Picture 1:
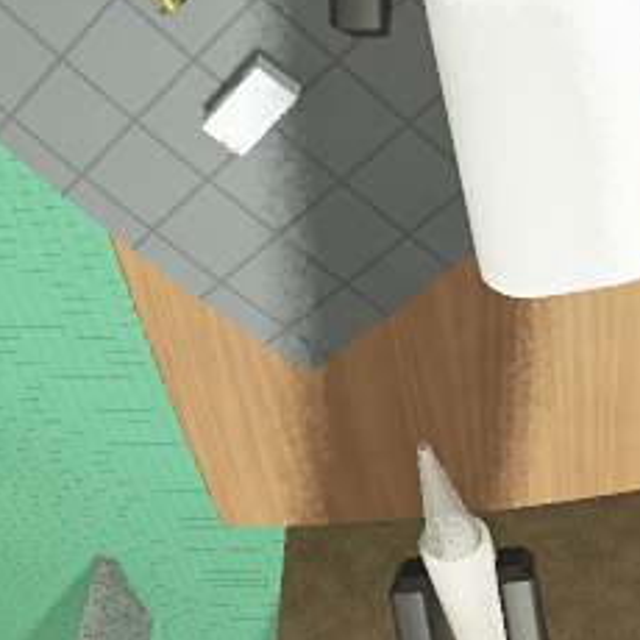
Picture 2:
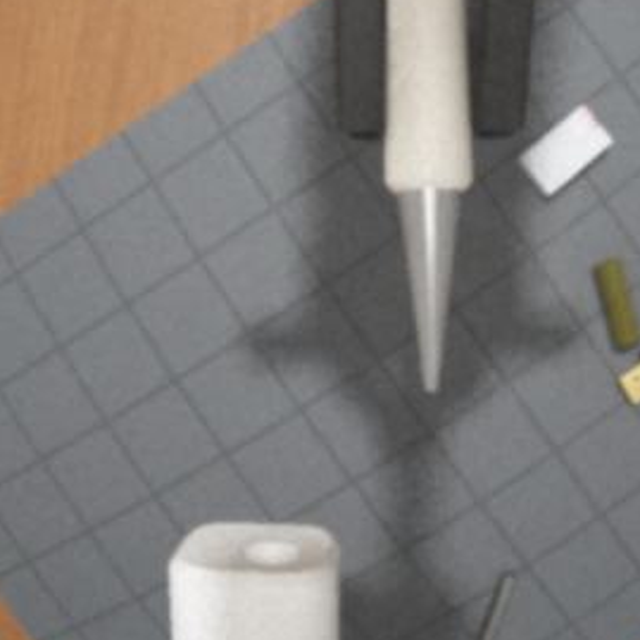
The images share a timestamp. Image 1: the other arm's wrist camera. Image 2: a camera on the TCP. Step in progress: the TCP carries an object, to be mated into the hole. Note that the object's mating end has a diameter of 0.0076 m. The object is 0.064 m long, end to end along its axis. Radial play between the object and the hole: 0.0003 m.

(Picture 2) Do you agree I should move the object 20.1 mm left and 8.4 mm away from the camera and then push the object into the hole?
Yes. It's already straight, so go ahead.
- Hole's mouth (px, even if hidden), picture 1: (553, 249)
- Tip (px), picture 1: (422, 446)
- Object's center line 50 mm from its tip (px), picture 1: (477, 610)
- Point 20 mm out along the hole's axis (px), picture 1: (568, 359)
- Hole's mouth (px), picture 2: (271, 553)
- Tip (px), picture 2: (431, 390)
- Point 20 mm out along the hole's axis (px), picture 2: (269, 411)
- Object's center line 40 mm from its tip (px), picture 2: (425, 66)
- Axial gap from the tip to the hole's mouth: 24.1 mm
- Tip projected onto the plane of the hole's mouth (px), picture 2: (430, 574)
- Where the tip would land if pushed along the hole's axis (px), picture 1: (383, 322)
